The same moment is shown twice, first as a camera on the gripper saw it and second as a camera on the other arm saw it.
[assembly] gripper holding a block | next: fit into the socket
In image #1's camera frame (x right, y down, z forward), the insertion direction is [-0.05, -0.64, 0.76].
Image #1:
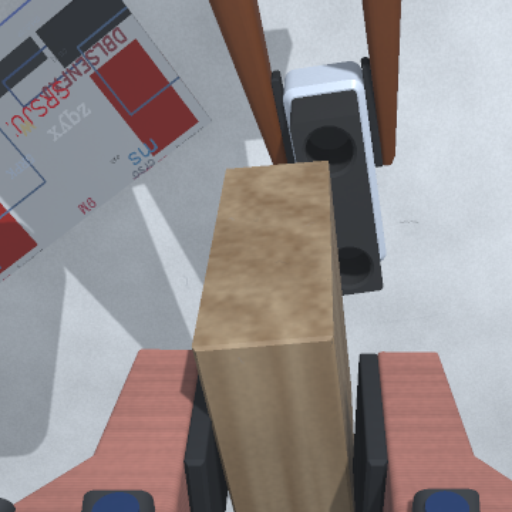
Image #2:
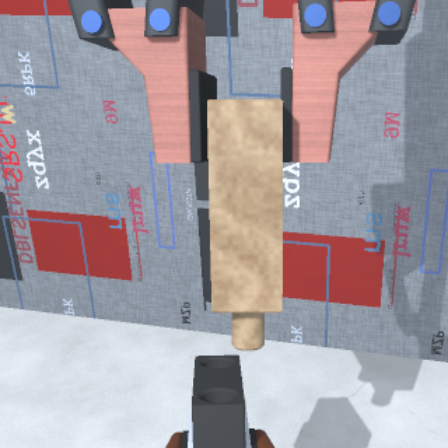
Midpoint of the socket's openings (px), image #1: (339, 213)
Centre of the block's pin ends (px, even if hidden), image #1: (296, 253)
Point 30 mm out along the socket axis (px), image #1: (344, 304)
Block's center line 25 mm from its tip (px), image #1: (293, 336)
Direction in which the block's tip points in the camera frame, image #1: [-0.05, -0.64, 0.77]
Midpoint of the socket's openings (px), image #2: (217, 377)
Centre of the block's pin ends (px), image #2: (249, 331)
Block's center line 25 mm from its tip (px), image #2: (248, 233)
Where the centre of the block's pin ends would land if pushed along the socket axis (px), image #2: (249, 376)
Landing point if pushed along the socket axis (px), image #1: (297, 219)
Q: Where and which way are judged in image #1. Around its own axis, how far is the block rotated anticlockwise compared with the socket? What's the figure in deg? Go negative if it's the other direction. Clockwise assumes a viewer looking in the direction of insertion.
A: -3.8
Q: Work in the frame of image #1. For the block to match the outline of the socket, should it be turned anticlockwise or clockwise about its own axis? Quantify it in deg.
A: Anticlockwise, 3.8°
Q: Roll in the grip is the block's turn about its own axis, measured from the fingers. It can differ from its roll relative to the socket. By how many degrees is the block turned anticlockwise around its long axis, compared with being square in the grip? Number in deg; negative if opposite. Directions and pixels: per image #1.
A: 6.7
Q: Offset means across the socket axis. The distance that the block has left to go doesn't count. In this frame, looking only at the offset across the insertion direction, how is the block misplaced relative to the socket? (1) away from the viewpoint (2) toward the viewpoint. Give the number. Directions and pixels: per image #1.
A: 1
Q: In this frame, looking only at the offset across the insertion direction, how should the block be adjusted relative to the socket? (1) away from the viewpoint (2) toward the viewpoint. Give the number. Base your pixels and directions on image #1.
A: 2
